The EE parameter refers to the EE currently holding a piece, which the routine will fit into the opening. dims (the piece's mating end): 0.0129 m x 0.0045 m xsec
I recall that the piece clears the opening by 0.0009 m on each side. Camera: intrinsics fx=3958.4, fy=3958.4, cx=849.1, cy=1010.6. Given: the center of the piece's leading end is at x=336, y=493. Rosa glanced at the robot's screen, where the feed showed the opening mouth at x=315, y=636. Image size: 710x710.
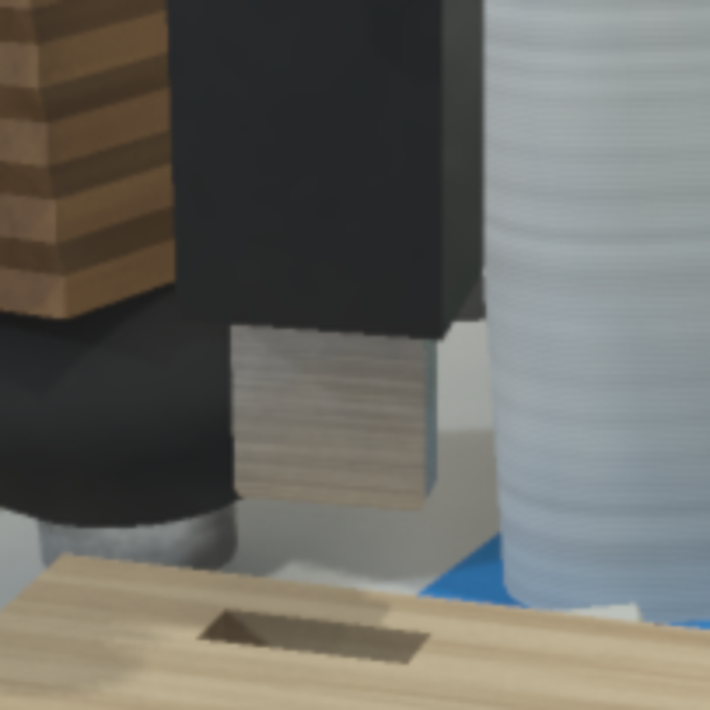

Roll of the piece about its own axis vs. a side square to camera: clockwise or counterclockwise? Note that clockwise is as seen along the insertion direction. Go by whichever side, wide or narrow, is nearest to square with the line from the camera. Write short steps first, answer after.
Across its tip, its midline runs from x=247, y=486 to x=425, y=500
Square to the camera, that would run from x=244, y=492 to x=427, y=493
So it's rolled about 12° clockwise
Answer: Clockwise
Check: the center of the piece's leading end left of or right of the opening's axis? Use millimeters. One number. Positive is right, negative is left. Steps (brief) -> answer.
Tip at x=336, y=493, opening at x=315, y=636
Gap along the axis ≈ 9.2 mm
Pushed straight in, it lands at x=335, y=620
Its miss has a component of 20.6 px right
Scale that way ≈ 14.73 px/mm
Offset = 20.6 / 14.73 = 1.4 mm
Answer: 1.4
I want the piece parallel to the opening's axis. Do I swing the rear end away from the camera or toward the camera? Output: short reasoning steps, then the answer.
Tip at x=336, y=493
30 mm back along its center line: x=330, y=53
If it were straight, that would be at x=338, y=48
The difference has a component of 4.5 px toward the camera
At about 3.38 px/mm, that's 4.5 / 3.38 = 1.3 mm
Its rear end leans asin(1.3 / 30) = 2° that way, so its tip points away from the camera
Answer: Away
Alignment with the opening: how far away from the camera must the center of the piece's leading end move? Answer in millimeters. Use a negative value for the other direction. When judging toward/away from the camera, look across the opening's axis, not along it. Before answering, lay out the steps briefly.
Tip at x=336, y=493, opening at x=315, y=636
Gap along the axis ≈ 9.2 mm
Pushed straight in, it lands at x=335, y=620
Its miss has a component of 16.2 px away from the camera
Scale that way ≈ 5.08 px/mm
Offset = 16.2 / 5.08 = 3.2 mm
Answer: -3.2
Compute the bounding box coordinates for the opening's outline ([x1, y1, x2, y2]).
[196, 609, 432, 664]
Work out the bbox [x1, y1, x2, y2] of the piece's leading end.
[240, 475, 431, 511]
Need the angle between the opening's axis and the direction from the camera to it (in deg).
70°
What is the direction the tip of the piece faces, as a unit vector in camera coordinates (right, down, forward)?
[-0.05, 0.88, 0.47]
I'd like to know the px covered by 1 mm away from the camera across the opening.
5.1
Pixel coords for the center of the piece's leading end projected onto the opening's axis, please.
x=315, y=507
